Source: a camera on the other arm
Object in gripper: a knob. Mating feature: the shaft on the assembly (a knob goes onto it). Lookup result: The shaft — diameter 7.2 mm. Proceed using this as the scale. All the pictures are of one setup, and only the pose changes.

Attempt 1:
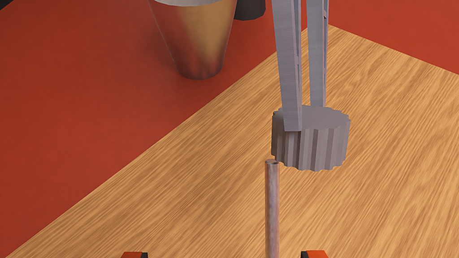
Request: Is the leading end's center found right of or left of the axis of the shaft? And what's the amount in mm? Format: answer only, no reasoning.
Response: right, 15.8 mm
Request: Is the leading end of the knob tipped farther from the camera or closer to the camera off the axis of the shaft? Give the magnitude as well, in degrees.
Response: farther, 9°
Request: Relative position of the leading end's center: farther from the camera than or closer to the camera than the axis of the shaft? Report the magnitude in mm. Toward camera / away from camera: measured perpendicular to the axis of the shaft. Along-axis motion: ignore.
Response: closer, 2.7 mm
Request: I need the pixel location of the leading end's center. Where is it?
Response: (307, 153)
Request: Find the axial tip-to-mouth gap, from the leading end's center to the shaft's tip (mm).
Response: 4.7 mm

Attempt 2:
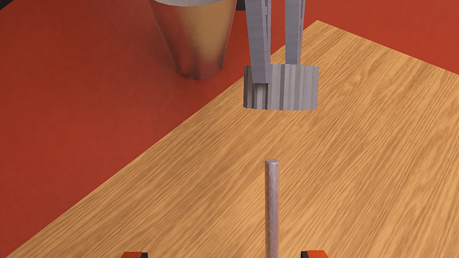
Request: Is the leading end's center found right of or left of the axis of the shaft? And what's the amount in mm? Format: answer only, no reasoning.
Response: right, 3.2 mm
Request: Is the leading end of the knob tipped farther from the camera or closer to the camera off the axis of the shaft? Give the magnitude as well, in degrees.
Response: closer, 5°
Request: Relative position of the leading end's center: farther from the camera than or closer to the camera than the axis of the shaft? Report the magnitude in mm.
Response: closer, 1.4 mm
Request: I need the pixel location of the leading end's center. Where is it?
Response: (279, 107)
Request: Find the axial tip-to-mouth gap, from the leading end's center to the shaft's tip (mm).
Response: 25.4 mm

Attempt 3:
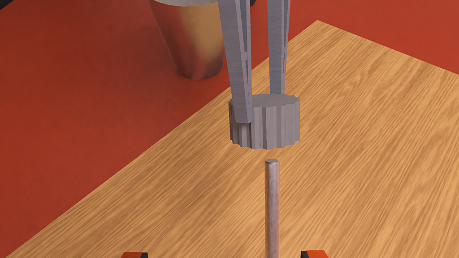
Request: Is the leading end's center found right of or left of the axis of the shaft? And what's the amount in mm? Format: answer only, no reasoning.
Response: left, 3.5 mm
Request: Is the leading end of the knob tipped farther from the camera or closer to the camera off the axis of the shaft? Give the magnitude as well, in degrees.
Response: farther, 4°
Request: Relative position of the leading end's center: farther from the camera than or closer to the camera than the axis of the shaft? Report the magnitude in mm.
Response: farther, 1.3 mm
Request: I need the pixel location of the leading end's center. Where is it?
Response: (264, 137)
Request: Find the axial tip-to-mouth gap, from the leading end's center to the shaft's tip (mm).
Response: 10.9 mm

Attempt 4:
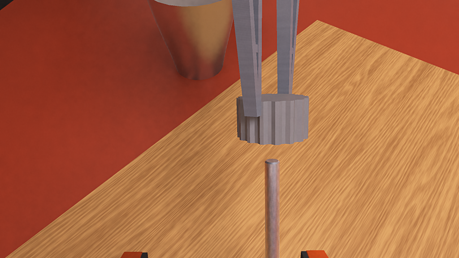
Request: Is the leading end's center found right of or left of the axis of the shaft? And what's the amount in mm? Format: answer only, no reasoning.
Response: 0.0 mm
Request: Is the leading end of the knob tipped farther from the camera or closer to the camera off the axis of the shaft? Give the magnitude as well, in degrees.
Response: 0°
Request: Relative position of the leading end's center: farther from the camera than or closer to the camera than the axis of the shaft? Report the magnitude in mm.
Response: 0.0 mm
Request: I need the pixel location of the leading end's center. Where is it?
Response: (272, 135)
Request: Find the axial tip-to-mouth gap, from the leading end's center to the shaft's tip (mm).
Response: 12.1 mm

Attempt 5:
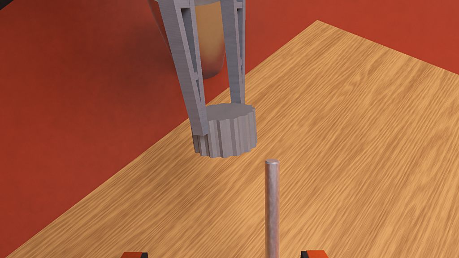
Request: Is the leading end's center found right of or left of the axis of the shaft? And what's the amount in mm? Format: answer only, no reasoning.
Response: left, 22.8 mm
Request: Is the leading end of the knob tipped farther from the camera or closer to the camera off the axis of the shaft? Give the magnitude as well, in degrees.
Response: farther, 6°
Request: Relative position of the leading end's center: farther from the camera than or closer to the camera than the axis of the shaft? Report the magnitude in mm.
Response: farther, 11.0 mm
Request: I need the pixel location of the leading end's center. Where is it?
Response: (225, 144)
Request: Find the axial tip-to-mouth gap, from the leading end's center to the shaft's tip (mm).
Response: 5.0 mm

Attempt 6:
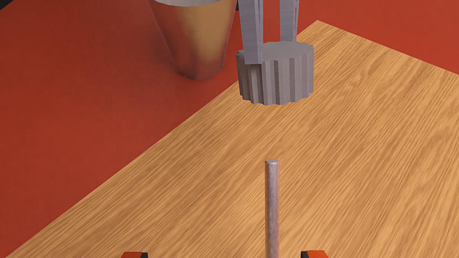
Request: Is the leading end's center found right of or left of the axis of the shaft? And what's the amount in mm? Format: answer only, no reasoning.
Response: right, 1.7 mm
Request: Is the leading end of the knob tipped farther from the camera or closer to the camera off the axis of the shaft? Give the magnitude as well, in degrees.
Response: farther, 16°
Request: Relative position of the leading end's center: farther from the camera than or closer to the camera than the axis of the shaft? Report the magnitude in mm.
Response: closer, 0.8 mm
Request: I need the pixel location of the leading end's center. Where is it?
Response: (276, 90)
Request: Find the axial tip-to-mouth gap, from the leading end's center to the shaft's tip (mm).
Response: 33.2 mm

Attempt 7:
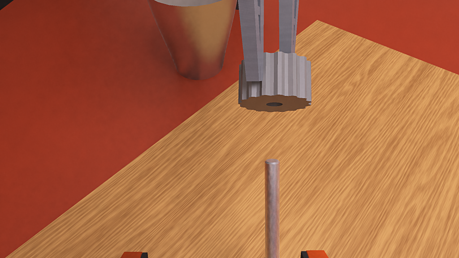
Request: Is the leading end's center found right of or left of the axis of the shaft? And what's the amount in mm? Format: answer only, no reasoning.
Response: right, 0.9 mm
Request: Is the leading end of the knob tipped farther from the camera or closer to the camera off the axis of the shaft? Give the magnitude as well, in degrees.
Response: closer, 22°
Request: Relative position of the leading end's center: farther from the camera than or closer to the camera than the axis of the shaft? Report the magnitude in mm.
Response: closer, 1.4 mm
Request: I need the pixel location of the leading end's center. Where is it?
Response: (274, 104)
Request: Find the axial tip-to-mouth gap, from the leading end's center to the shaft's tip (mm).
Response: 27.0 mm

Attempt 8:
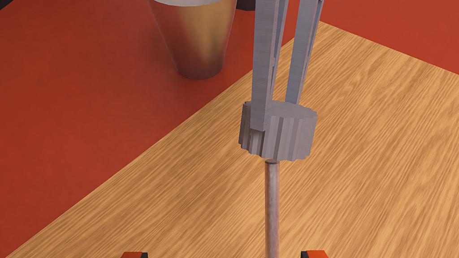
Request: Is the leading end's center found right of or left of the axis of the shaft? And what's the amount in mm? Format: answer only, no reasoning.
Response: right, 0.7 mm
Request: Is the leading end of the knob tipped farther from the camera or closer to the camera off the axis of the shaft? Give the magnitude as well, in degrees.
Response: farther, 5°
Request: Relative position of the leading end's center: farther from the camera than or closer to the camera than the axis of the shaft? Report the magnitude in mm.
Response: closer, 3.9 mm
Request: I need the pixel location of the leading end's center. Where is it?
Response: (273, 146)
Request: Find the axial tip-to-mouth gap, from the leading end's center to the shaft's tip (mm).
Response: 8.0 mm
